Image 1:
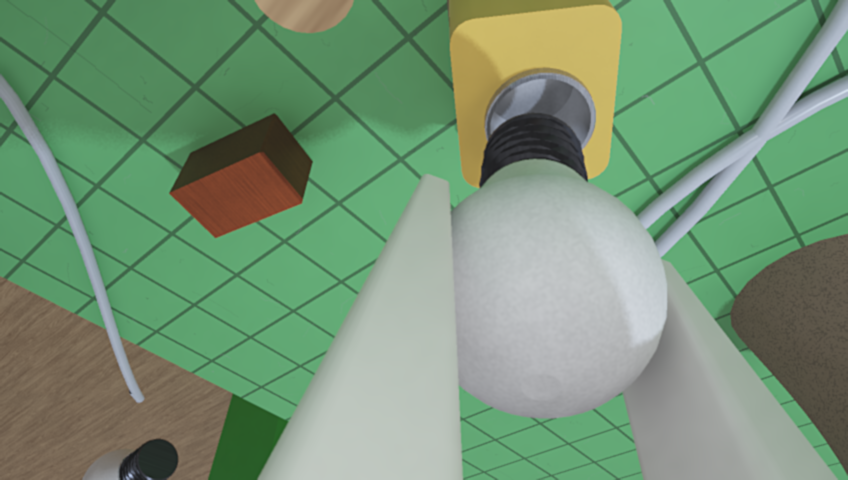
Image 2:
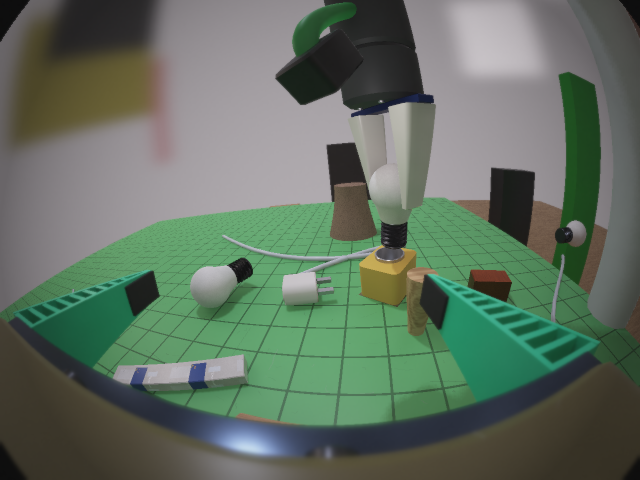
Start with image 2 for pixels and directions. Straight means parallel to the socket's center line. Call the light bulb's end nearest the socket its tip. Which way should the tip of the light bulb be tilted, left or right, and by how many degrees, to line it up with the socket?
Right, 3 degrees
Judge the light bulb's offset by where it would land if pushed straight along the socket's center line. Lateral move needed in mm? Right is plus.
-4.4 mm
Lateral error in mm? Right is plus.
4.4 mm
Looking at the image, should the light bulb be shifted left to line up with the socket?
Yes
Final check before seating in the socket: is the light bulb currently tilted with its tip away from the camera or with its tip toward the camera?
It is tilted with its tip 6° away from the camera.
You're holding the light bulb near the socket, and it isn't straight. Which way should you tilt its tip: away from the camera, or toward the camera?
toward
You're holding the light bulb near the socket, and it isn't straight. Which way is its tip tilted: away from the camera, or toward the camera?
away
